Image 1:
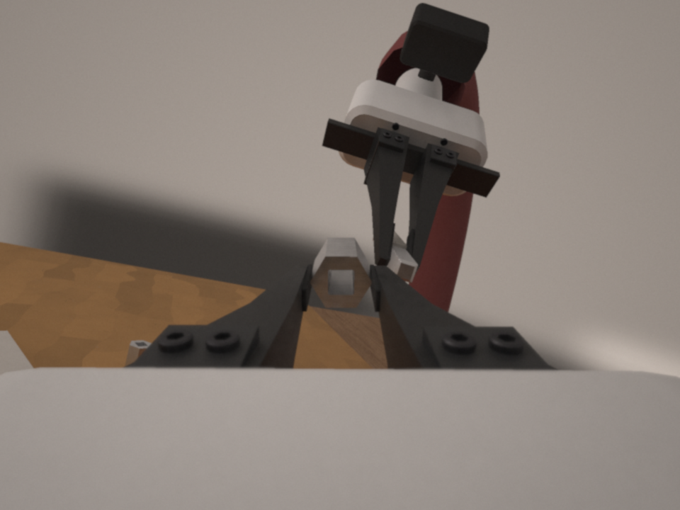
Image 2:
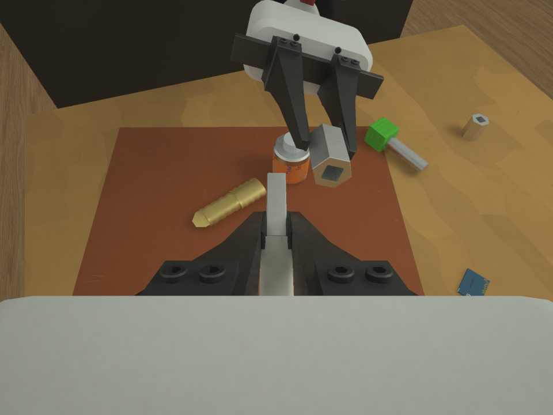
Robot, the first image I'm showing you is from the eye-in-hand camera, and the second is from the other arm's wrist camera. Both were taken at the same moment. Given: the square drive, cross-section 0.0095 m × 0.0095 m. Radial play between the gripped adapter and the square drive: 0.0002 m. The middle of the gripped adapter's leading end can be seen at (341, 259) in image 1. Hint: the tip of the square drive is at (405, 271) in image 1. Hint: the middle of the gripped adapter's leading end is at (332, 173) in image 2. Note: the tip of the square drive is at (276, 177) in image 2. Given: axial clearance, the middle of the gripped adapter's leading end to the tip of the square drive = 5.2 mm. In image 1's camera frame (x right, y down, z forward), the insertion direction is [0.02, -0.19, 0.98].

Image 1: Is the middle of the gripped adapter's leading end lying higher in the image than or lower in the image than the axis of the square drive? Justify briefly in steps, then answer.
Leading end at (341, 259), square drive at (405, 271)
Gap along the axis ≈ 5.2 mm
Pushed straight on, it lands at (341, 257)
Its miss has a component of 13.9 px up in the image
Scale that way ≈ 2.13 px/mm
Offset = 13.9 / 2.13 = 6.5 mm
Answer: higher
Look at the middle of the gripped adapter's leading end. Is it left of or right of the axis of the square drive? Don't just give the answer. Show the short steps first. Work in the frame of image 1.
Leading end at (341, 259), square drive at (405, 271)
Gap along the axis ≈ 5.2 mm
Pushed straight on, it lands at (341, 257)
Its miss has a component of 64.6 px left
Scale that way ≈ 2.18 px/mm
Offset = 64.6 / 2.18 = 29.6 mm
Answer: left
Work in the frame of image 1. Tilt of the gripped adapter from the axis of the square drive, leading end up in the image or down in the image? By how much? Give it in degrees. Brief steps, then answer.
Leading end at (341, 259)
30 mm back along its center line: (341, 282)
If it were straight, that would be at (340, 275)
The difference has a component of 6.3 px down in the image
At about 2.59 px/mm, that's 6.3 / 2.59 = 2.4 mm
Its rear end leans asin(2.4 / 30) = 5° that way, so its leading end points up in the image
Answer: up, 5 deg
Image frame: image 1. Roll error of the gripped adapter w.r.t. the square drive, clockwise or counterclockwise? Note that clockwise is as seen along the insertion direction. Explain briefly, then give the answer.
Across its leading end, its midline runs from (316, 259) to (365, 259)
Matched to the square drive, that would run from (317, 252) to (364, 266)
So it's rolled about 17° counterclockwise
Answer: counterclockwise
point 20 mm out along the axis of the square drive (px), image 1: (412, 282)
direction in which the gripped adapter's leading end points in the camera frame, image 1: [0.00, -0.27, 0.96]
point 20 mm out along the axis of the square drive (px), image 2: (276, 151)
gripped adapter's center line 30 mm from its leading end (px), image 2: (324, 140)
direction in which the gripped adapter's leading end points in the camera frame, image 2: [0.03, 0.74, -0.67]
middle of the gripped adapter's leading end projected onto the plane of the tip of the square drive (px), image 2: (333, 180)
